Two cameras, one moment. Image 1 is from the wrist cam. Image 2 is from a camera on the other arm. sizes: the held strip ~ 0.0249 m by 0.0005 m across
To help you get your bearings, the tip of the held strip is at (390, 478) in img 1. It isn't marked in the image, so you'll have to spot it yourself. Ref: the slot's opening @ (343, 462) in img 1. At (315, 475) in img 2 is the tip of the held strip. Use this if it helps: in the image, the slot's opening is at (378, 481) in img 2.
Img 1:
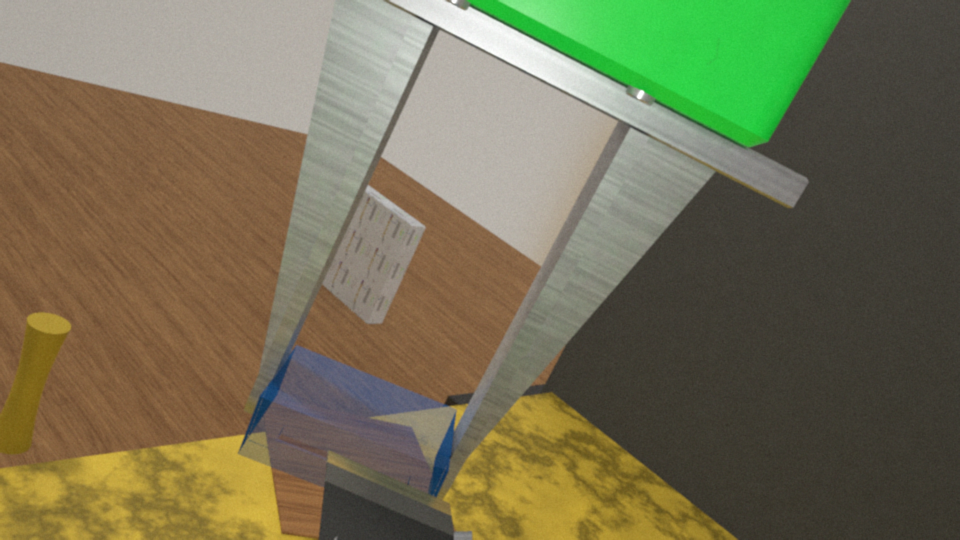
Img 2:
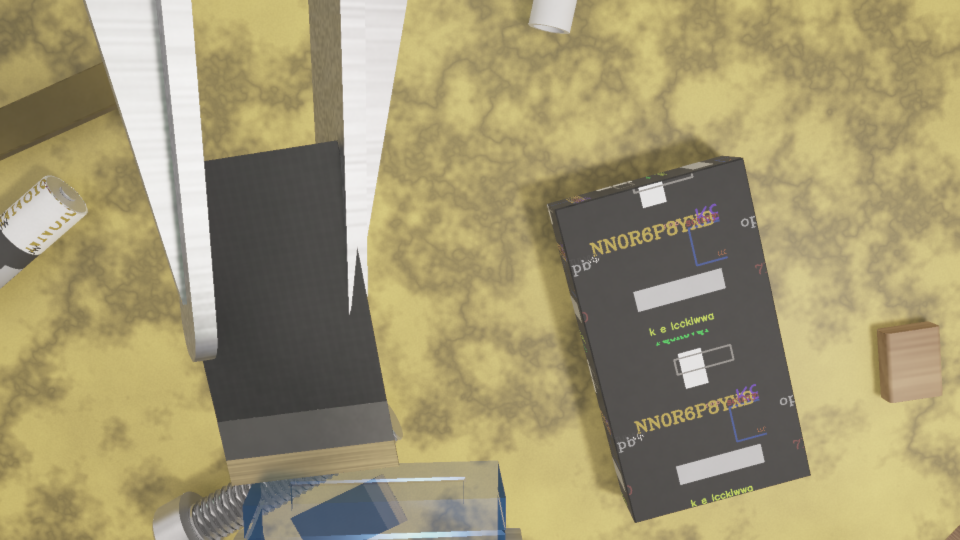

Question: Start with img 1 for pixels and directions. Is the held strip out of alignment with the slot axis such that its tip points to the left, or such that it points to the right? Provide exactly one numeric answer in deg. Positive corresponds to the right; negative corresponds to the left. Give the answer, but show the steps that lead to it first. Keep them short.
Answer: Tip at (390, 478)
10 mm back along its center line: (391, 510)
If it were straight, that would be at (382, 507)
The difference has a component of 9.3 px to the right
At about 5.89 px/mm, that's 9.3 / 5.89 = 1.6 mm
Its back end leans asin(1.6 / 10) = 9° that way, so its tip points to the left
Final answer: -9
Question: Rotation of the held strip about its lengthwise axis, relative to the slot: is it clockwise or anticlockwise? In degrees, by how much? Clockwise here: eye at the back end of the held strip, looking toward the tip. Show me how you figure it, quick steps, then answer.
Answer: Across its tip, its midline runs from (331, 452) to (446, 503)
Matched to the slot, that would run from (327, 459) to (450, 496)
So it's rolled about 7° clockwise
Final answer: 7° clockwise
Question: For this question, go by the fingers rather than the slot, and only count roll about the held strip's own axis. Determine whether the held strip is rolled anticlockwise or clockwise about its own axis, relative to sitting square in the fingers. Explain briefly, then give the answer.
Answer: Across its tip, its midline runs from (331, 452) to (446, 503)
Square in the fingers, that would run from (323, 483) to (455, 473)
So it's rolled about 32° clockwise
Final answer: Clockwise
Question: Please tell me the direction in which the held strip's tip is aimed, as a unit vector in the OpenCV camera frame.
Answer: [-0.12, -0.30, 0.95]
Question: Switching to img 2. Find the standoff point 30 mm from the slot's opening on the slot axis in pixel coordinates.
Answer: (373, 284)
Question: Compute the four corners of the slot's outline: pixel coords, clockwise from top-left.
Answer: (292, 482), (463, 477), (463, 480), (290, 485)
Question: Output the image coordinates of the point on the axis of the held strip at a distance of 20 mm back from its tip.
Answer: (287, 344)
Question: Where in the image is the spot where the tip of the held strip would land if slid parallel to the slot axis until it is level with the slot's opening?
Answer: (315, 488)
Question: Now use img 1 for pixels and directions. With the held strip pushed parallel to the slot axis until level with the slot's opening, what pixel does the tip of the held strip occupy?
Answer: (391, 472)
